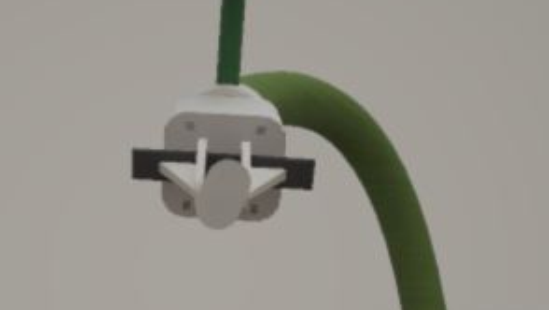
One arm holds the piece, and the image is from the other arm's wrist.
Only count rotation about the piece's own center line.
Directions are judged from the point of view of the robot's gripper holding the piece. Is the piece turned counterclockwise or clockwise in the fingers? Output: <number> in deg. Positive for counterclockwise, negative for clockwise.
+19
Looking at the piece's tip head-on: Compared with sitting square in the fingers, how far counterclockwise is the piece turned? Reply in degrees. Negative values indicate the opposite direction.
-19
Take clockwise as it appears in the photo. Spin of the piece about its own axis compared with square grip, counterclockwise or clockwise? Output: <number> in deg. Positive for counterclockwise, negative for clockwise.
-19
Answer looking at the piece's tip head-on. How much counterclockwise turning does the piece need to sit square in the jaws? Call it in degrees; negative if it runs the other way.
+19
